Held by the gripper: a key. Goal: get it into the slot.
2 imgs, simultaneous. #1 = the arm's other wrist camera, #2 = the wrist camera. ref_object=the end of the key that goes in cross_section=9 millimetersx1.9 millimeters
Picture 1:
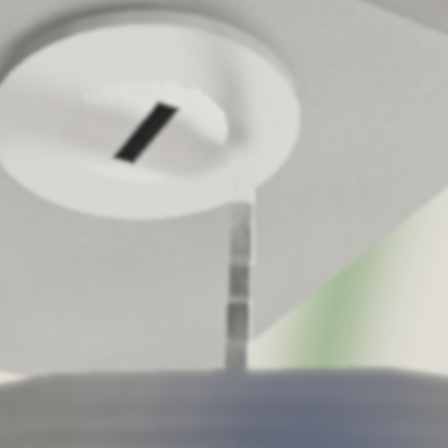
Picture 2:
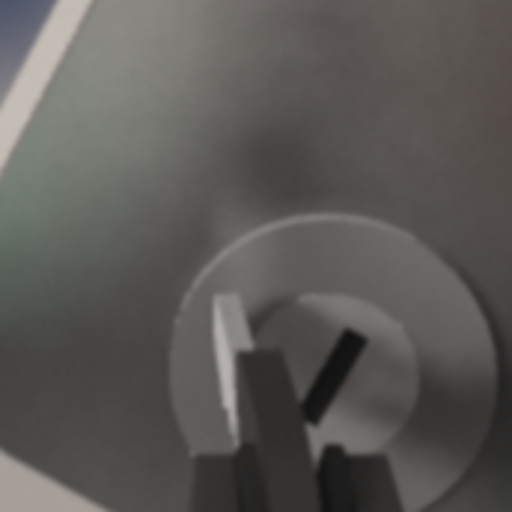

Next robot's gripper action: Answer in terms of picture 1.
Swing the key's rear end 6° to the right and 3° away from the viewer, pivoting on its tip. Roll it 32° clockwise, as seen from its rear end. Move the key 0.0088 m to the left and 0.0056 m toward the viewer. Then guide it straight in.
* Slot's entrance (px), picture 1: (145, 133)
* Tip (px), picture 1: (244, 187)
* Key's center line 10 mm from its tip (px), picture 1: (240, 276)
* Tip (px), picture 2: (225, 330)
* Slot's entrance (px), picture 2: (331, 377)
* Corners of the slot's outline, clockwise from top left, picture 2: (345, 325), (369, 338), (317, 428), (293, 415)
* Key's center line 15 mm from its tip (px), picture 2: (246, 410)
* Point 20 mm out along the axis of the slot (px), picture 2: (348, 482)
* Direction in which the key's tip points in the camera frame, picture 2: [0.00, -0.16, 0.99]
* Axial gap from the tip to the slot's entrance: 0.0028 m
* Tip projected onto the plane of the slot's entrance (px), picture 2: (225, 318)
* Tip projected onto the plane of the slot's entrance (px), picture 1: (241, 163)

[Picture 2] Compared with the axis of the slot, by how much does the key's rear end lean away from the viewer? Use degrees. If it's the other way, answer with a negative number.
3

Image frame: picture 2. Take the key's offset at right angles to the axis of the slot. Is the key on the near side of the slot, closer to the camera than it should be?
Yes
